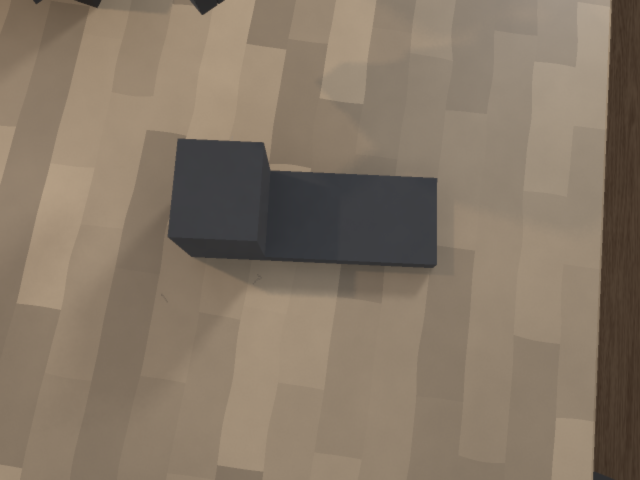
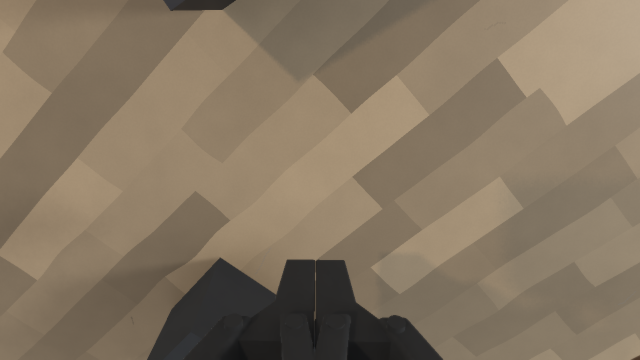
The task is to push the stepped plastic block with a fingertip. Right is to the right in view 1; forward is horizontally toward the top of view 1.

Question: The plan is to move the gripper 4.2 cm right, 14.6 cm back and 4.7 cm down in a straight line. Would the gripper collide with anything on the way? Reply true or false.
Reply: true
